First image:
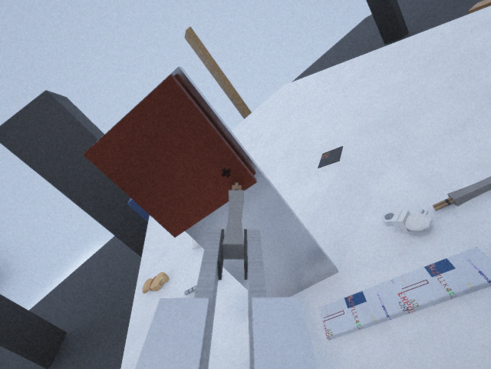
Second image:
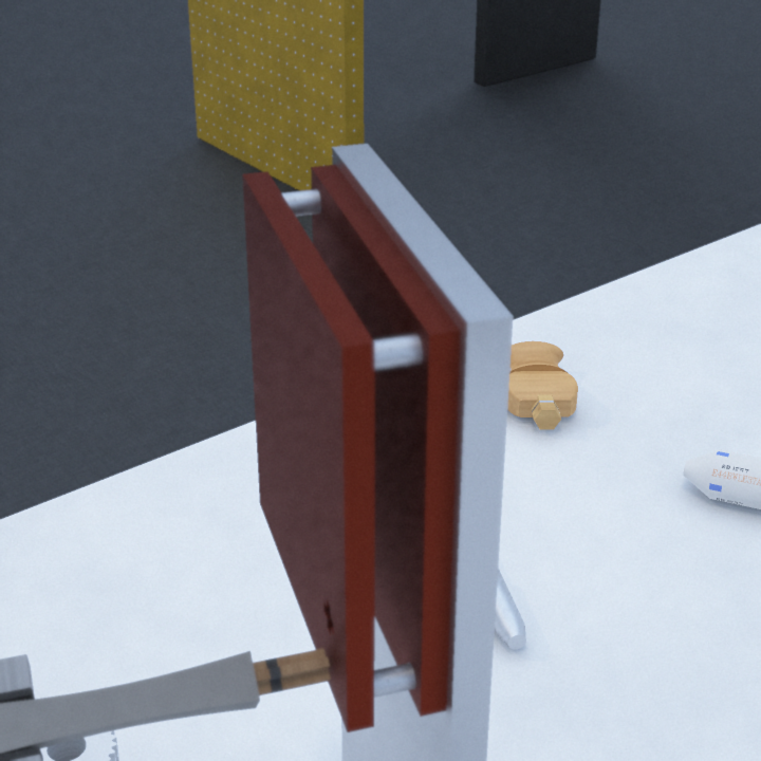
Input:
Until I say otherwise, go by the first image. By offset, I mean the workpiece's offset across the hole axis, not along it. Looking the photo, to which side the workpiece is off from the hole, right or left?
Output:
Right

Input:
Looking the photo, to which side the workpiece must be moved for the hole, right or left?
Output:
Left

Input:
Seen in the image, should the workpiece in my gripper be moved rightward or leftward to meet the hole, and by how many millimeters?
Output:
Leftward, 8 mm

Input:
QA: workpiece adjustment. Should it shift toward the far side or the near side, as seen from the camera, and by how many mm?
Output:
Near side, 9 mm
